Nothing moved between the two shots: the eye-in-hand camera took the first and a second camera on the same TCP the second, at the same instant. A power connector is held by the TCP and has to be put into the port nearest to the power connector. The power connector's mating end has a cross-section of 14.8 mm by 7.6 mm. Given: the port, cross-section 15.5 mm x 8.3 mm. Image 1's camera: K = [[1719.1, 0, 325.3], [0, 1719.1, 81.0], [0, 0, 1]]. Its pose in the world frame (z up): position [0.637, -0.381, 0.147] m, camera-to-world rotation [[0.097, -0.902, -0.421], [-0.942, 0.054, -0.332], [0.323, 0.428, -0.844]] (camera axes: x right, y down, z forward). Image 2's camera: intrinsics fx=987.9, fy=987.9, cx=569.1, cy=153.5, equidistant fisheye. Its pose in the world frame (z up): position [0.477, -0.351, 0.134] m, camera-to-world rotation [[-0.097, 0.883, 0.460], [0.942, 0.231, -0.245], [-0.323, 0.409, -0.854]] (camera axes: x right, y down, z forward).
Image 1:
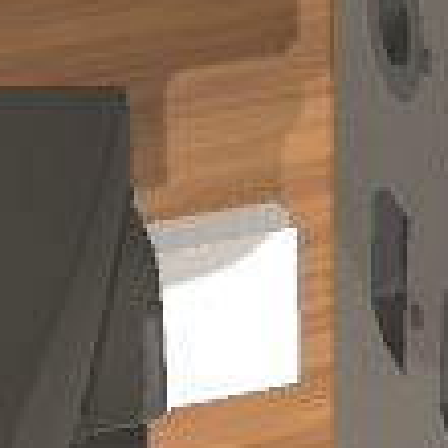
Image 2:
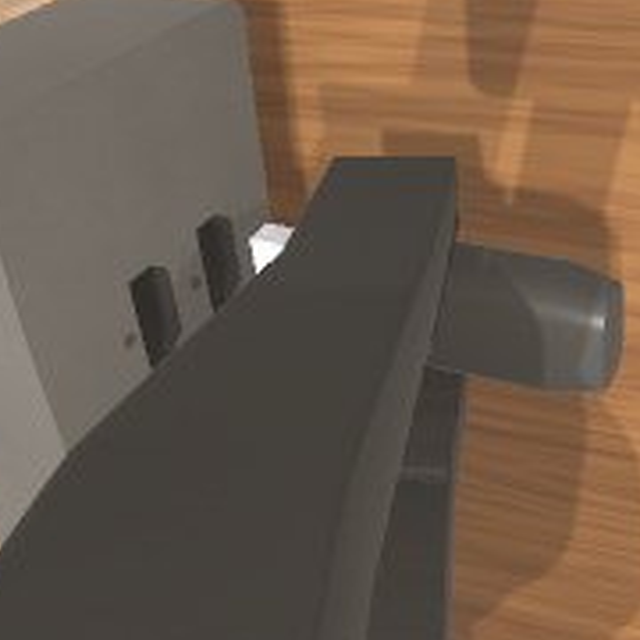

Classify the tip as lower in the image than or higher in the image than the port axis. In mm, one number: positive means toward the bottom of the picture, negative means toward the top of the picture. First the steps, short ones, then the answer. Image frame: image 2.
Tip at [270, 268], port at [220, 260]
Gap along the axis ≈ 8.7 mm
Pushed straight in, it lands at [225, 257]
Its miss has a component of 4.7 px toward the top of the picture
Scale that way ≈ 6.49 px/mm
Offset = 4.7 / 6.49 = 0.7 mm
=> -0.7
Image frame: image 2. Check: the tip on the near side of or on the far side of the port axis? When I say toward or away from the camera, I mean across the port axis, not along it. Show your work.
Image 2: tip at [270, 268], port at [220, 260]
Image 1: tip at [285, 281], port at [388, 272]
Let g be the gap along the axis, d the offset away from image 2's camera, and s the offset downward in image 2
s ≈ -0.7 mm
In image 2 it looks 7.7 mm out along the axis: 0.81 g + 0.58 d = 7.7
In image 1 it looks -0.8 mm across the axis (down is positive): -0.96 d - 0.3 s = -0.8
Solving: g = 8.8 mm, d = 1.1 mm
=> Far side
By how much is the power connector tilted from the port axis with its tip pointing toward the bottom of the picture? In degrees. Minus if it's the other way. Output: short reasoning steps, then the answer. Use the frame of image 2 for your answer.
Tip at [270, 268]
50 mm back along its center line: [590, 332]
If it were straight, that would be at [589, 338]
The difference has a component of 5.9 px toward the top of the picture
At about 7.57 px/mm, that's 5.9 / 7.57 = 0.8 mm
Its tail end leans asin(0.8 / 50) = 1° that way, so its tip points toward the bottom of the picture
=> 1
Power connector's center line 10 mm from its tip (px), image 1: [167, 304]
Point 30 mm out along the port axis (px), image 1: [31, 338]
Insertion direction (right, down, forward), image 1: [0.95, -0.14, 0.29]
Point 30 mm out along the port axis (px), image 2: [391, 301]
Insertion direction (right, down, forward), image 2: [-0.95, -0.14, 0.29]
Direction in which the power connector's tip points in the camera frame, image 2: [-0.95, -0.13, 0.29]
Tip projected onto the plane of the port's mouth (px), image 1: [383, 263]
